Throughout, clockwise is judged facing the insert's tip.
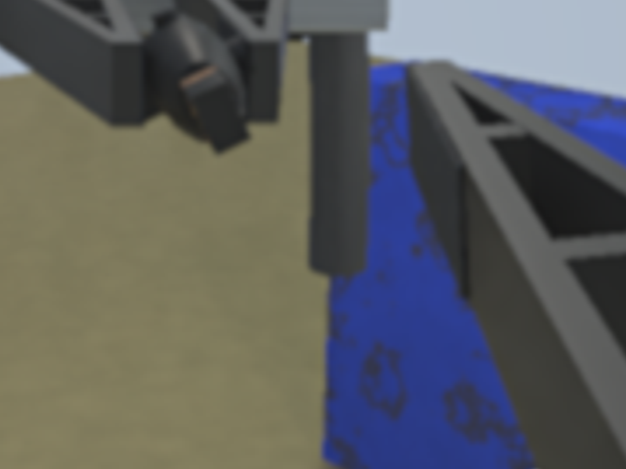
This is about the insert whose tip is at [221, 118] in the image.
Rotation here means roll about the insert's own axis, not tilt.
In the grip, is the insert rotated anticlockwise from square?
yes
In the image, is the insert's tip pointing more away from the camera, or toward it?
toward
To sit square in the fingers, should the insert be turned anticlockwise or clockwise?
clockwise
